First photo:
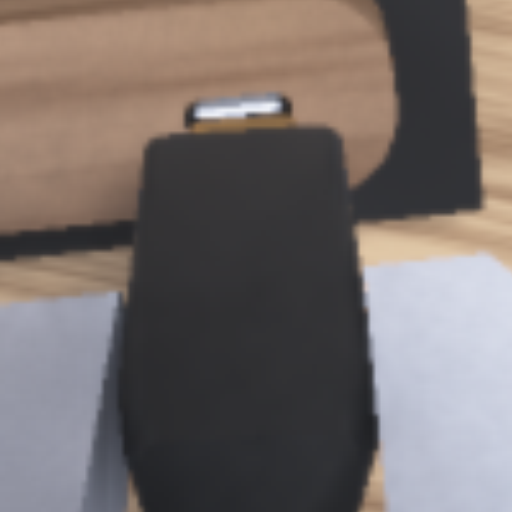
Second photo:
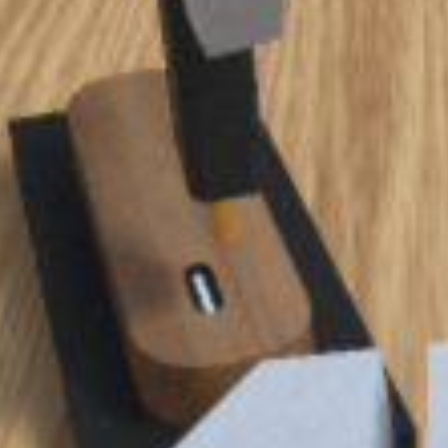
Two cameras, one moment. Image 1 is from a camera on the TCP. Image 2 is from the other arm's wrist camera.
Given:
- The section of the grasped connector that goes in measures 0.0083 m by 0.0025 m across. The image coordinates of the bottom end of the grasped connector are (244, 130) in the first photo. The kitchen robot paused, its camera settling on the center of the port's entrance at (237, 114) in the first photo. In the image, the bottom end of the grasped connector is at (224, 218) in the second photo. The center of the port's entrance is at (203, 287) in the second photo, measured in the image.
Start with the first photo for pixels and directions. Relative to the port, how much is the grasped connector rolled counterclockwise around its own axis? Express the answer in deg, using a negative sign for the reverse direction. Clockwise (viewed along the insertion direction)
-4
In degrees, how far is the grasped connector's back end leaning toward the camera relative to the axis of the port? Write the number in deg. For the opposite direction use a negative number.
-1
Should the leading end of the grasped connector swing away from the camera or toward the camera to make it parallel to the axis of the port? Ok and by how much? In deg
1° away
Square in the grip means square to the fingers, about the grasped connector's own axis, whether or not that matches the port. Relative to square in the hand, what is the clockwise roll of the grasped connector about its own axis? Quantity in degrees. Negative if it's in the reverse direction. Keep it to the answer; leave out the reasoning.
4
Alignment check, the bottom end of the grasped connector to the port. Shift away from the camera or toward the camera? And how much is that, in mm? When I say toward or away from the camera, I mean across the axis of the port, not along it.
2.8 mm away
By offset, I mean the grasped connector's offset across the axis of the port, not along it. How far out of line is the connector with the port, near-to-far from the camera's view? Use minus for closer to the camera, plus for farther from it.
-2.8 mm
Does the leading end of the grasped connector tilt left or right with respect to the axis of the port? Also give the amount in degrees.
2° left
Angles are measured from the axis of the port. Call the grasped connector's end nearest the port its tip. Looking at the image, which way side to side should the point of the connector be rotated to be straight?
Right
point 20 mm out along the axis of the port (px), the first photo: (230, 234)
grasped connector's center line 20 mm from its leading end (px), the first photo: (246, 267)
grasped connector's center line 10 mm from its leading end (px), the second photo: (216, 137)
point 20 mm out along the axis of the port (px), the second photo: (187, 126)
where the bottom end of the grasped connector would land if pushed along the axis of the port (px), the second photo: (230, 287)
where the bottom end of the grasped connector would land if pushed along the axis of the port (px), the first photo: (246, 83)
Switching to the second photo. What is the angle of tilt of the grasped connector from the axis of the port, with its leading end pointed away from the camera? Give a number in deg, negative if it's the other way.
2
